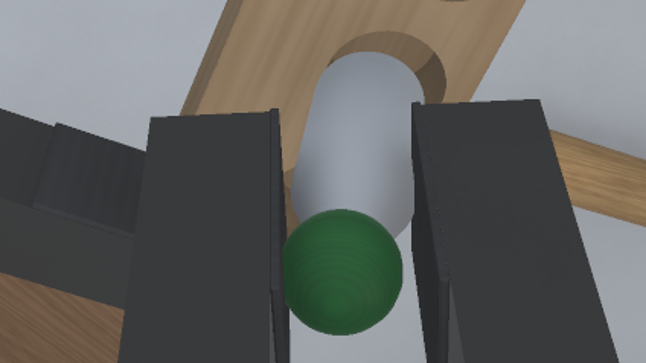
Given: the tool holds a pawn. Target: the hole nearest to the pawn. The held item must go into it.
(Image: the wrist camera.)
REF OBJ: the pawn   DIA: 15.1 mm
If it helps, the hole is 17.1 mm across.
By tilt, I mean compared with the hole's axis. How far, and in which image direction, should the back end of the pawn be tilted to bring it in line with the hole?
4.9° to the right
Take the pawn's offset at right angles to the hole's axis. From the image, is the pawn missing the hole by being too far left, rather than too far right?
Yes
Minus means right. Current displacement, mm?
2.2 mm
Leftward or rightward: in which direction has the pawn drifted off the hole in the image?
Leftward
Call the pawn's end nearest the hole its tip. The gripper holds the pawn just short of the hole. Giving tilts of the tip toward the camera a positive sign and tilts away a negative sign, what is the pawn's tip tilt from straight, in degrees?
-6.8°
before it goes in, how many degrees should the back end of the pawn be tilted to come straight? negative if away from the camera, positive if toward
-6.8°
